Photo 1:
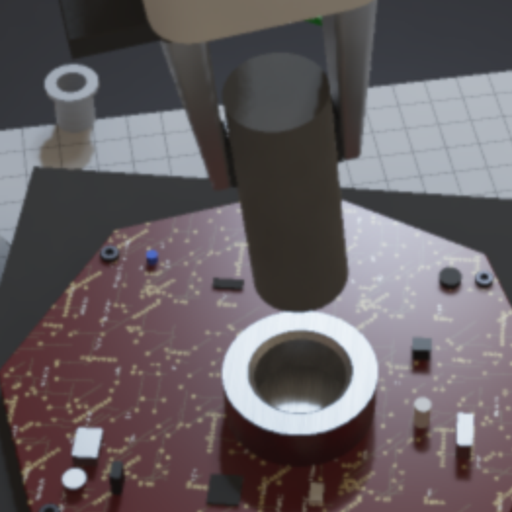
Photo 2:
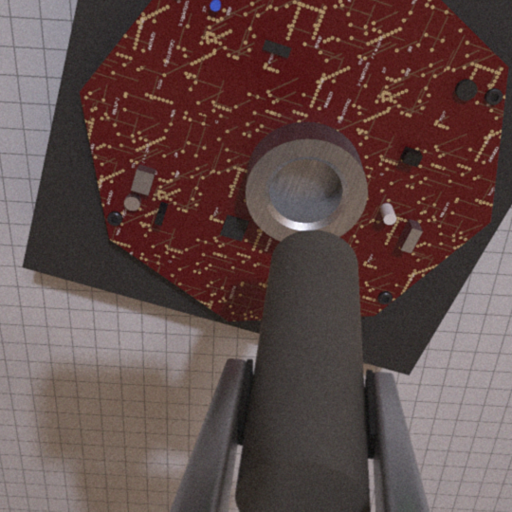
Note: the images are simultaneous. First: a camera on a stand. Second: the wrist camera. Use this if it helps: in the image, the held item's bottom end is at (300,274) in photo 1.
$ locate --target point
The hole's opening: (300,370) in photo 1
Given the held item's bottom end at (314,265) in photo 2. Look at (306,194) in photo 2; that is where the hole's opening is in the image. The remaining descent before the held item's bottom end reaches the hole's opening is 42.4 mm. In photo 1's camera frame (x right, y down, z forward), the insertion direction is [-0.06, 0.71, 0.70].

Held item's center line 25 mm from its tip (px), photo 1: (292,216)
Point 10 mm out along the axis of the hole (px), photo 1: (300,349)
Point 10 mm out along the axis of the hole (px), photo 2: (308,209)
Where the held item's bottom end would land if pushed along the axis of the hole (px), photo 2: (306,195)
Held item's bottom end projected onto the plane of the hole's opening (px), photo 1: (300,371)

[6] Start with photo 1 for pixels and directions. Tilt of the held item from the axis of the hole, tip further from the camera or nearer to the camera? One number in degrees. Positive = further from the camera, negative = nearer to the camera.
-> +4

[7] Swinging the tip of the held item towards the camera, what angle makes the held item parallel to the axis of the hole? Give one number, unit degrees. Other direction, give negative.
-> +4

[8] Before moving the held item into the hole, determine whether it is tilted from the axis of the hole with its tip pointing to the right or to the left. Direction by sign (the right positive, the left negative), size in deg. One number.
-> +5
